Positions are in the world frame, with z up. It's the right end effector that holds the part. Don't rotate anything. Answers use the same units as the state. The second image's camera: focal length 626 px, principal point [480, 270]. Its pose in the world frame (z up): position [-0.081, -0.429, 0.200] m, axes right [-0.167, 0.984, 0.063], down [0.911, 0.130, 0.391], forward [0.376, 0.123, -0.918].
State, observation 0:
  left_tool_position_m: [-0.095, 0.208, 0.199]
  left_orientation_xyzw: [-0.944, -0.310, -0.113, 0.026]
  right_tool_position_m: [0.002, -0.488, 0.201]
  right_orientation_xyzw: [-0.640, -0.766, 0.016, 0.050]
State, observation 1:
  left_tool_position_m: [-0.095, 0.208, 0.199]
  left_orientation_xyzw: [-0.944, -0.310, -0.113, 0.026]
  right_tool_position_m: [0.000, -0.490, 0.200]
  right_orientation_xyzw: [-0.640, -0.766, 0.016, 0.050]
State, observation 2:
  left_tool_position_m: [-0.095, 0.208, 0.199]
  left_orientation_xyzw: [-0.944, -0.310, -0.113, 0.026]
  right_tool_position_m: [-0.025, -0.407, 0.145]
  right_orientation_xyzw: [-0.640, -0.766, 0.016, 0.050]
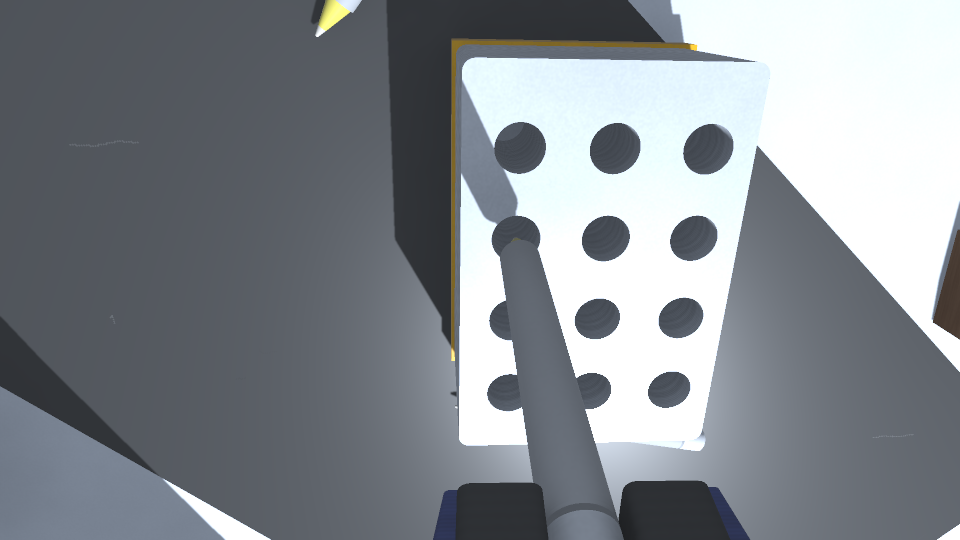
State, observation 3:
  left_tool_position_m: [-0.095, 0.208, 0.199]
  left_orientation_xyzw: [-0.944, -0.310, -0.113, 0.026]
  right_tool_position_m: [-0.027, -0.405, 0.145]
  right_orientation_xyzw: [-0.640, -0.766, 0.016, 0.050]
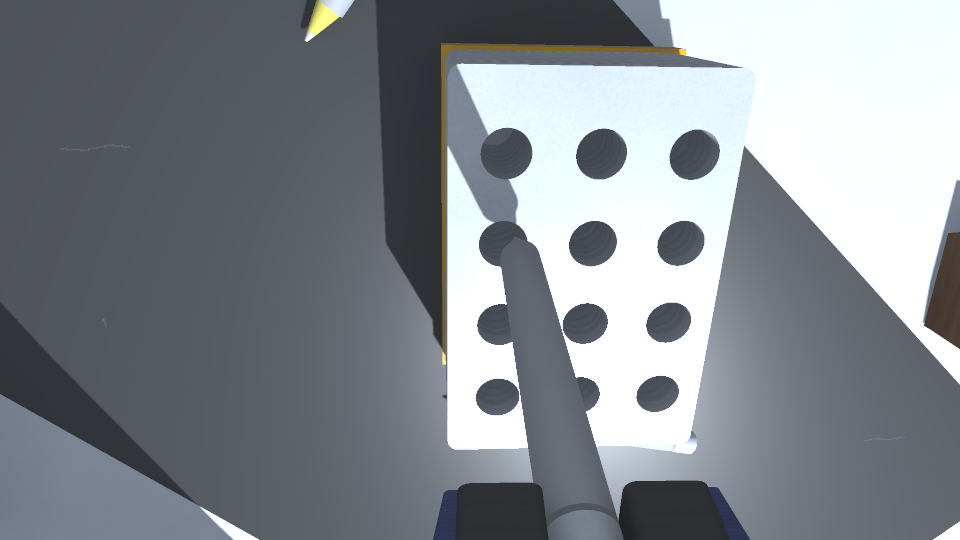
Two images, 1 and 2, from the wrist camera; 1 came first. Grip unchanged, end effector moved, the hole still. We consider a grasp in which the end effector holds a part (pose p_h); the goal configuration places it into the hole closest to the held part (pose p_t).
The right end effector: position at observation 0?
[0.002, -0.488, 0.201]
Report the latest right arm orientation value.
[-0.640, -0.766, 0.016, 0.050]
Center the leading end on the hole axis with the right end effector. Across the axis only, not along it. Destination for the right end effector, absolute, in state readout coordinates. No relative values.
[-0.025, -0.408, 0.145]
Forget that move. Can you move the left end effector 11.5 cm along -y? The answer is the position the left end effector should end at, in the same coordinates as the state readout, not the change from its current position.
[-0.095, 0.093, 0.199]
